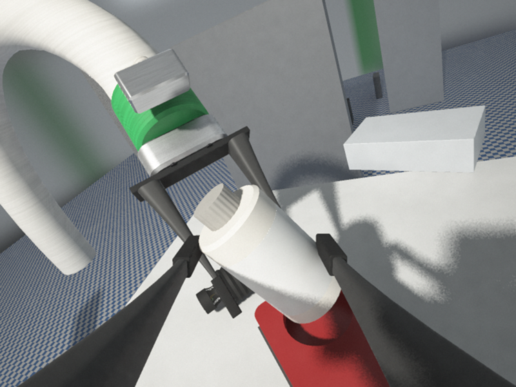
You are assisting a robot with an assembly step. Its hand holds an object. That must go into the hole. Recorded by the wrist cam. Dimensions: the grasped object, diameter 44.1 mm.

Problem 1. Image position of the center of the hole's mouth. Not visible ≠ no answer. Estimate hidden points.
(316,311)
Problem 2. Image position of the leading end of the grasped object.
(313,289)
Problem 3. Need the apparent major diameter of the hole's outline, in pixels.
71 px
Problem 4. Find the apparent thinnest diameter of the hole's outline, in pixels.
62 px
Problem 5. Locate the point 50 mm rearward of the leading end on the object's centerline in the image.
(257,241)
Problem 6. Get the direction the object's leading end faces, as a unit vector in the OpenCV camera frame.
[0.68, 0.64, 0.35]
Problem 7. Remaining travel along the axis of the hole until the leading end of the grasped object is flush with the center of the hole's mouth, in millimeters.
21 mm
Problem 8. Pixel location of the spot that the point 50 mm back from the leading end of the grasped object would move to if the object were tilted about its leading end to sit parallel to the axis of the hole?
(287,228)
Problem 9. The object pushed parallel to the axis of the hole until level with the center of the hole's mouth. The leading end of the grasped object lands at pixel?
(321,310)
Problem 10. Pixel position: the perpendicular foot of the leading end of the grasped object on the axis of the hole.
(307,290)
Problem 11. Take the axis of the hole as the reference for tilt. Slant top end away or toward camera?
toward
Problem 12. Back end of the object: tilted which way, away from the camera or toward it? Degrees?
Away from the camera, 6°
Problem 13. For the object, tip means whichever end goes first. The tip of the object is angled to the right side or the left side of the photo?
It is angled to the right side.
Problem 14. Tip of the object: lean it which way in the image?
Left
